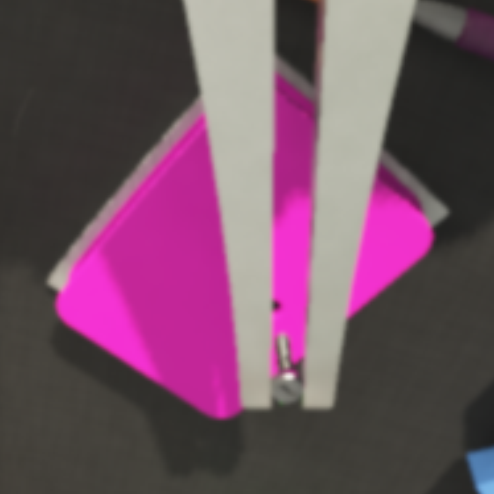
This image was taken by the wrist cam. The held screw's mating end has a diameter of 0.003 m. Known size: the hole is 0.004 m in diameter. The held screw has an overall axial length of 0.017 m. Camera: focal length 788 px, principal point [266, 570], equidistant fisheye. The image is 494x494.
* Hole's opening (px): [271, 308]
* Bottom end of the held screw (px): [281, 340]
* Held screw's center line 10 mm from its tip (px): [285, 368]
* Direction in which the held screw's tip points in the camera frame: [-0.04, -0.73, 0.68]
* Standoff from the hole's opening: 11.5 mm
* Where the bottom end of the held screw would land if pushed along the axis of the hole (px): [282, 308]
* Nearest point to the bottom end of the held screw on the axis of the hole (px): [270, 340]
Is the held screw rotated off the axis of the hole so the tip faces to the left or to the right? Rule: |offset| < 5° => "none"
none
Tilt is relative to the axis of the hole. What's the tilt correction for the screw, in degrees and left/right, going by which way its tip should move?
3.7° right
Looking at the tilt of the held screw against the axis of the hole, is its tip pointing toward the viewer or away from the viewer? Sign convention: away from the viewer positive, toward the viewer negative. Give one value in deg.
3.2
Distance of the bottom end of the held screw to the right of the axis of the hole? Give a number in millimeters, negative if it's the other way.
2.1
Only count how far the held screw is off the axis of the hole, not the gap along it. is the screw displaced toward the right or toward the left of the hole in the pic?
toward the right
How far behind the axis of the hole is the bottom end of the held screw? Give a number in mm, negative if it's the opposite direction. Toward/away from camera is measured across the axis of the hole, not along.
-0.2
